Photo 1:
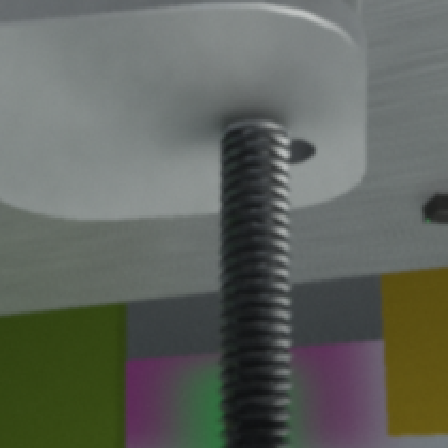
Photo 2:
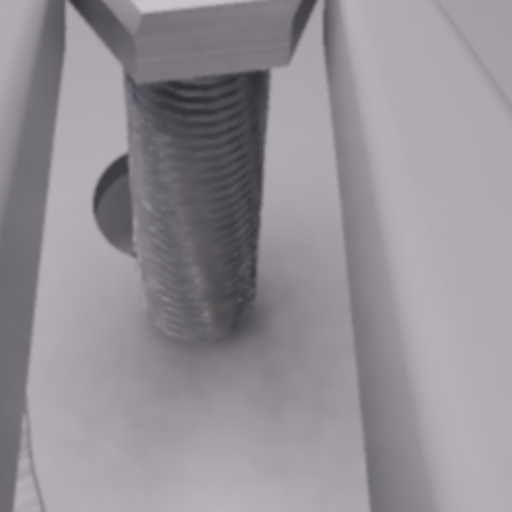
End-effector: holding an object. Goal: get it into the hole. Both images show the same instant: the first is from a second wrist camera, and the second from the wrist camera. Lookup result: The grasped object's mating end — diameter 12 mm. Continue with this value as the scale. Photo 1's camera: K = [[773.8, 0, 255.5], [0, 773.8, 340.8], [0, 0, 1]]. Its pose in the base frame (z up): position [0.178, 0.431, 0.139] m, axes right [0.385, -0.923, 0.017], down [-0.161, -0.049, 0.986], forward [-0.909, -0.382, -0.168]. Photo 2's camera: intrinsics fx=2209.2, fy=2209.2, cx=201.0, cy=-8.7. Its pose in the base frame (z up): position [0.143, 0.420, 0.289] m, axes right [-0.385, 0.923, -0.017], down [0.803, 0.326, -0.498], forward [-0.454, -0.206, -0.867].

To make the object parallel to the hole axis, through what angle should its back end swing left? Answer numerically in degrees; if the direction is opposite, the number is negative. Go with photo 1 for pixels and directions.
-1

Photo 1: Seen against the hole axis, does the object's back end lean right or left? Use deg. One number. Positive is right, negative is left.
-1

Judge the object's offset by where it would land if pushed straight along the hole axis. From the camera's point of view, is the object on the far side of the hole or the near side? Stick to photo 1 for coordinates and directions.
The near side

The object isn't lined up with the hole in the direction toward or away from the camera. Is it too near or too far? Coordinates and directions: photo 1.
Too near

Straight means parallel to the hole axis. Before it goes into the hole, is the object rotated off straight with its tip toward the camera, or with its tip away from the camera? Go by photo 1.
It's rotated with its tip away from the camera.

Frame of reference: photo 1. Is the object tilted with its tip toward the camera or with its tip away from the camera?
It's tilted 2° with its tip away from the camera.
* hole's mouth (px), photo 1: [279, 152]
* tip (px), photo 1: [255, 134]
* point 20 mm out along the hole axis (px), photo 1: [282, 260]
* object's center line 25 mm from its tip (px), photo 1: [255, 280]
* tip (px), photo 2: [197, 289]
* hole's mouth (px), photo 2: [155, 202]
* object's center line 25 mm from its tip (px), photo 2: [197, 191]
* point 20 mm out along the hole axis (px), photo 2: [147, 114]
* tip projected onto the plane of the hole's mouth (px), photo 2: [197, 293]
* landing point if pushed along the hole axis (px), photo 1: [255, 127]

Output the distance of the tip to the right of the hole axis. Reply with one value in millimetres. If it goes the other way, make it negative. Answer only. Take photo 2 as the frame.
4
